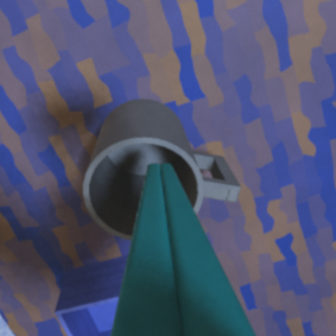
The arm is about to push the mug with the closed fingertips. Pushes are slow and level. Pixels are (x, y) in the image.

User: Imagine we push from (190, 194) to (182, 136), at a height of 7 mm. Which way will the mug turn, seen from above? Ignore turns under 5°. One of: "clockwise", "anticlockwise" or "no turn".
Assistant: anticlockwise
